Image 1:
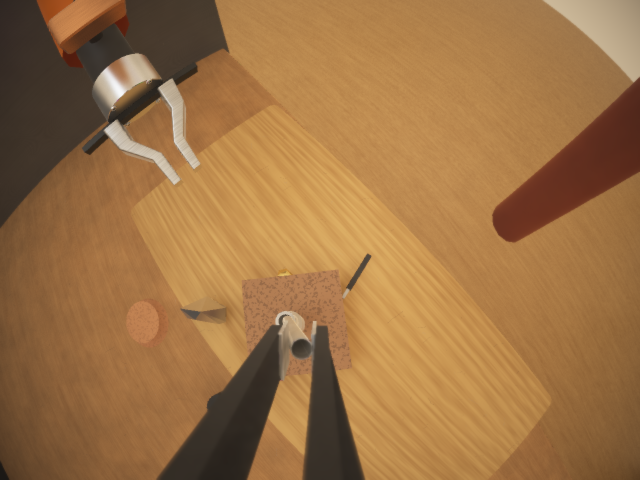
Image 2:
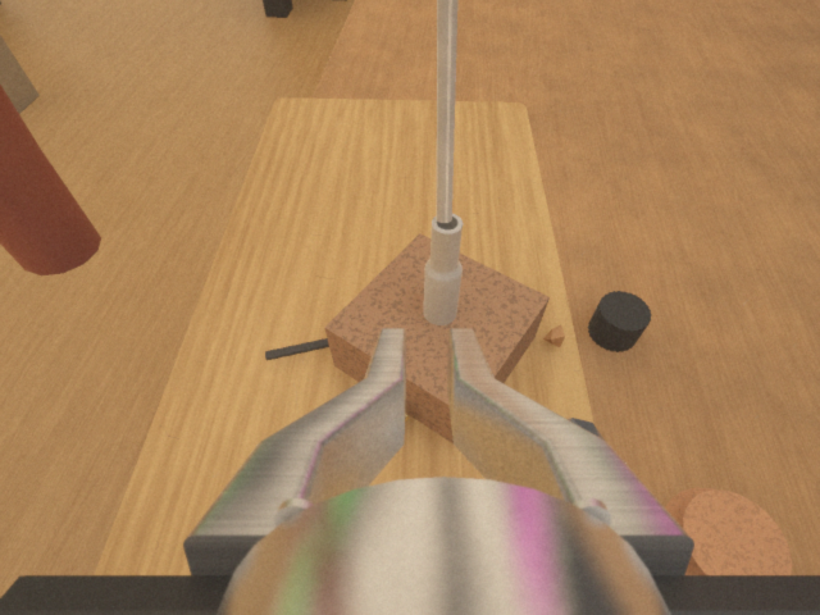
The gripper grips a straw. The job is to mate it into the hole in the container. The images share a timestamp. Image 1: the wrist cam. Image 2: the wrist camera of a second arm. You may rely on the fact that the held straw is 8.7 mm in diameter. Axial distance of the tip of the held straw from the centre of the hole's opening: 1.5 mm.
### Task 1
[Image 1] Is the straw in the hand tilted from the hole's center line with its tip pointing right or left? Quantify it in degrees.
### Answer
Left, 9°
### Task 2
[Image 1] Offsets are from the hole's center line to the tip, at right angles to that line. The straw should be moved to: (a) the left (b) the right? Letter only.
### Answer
a
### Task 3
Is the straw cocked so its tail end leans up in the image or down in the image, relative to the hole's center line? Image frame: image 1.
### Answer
Down
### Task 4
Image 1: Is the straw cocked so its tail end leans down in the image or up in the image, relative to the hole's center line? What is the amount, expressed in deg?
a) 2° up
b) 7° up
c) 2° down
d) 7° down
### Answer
d
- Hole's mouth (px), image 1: (285, 321)
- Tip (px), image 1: (287, 320)
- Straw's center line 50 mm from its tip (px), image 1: (290, 326)
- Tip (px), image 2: (444, 219)
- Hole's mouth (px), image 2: (447, 222)
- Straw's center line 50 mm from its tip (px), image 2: (445, 127)
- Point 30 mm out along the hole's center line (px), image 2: (451, 177)
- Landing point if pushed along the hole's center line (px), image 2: (444, 221)
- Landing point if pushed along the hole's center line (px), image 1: (287, 320)
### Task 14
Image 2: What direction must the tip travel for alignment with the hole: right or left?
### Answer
Right
